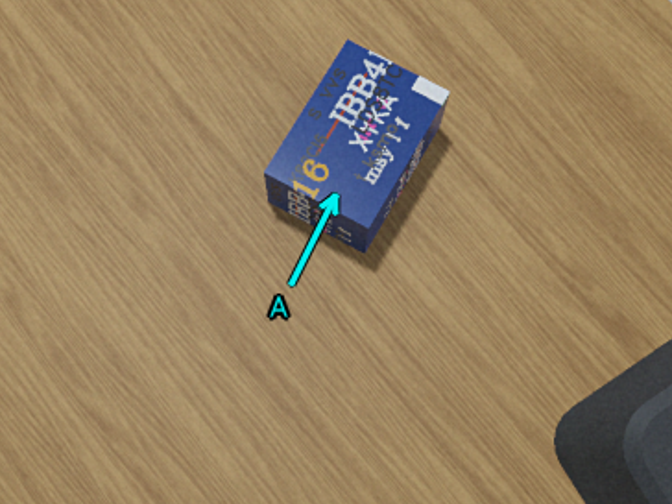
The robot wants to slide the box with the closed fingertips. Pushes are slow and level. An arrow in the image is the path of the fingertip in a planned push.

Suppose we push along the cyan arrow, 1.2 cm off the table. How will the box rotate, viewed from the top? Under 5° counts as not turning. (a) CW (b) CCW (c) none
c
